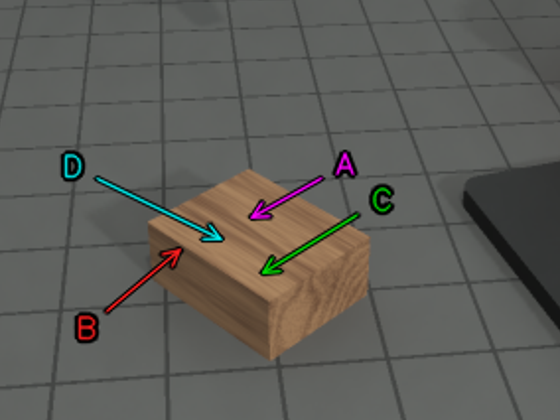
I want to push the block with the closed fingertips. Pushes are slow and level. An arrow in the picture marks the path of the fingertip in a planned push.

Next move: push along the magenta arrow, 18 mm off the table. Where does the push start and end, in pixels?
From (321, 178) to (252, 217)

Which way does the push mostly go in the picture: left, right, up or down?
left

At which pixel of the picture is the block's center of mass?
(258, 258)

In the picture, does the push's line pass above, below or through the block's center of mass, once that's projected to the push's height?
Above it

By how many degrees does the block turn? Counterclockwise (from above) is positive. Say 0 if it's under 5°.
19
